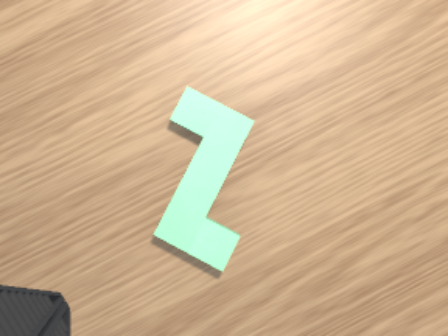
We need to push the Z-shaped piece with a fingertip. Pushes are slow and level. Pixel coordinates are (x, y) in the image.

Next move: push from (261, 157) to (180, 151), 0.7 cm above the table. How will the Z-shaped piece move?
It slides, and turns counterclockwise by about 40° (seen from above).
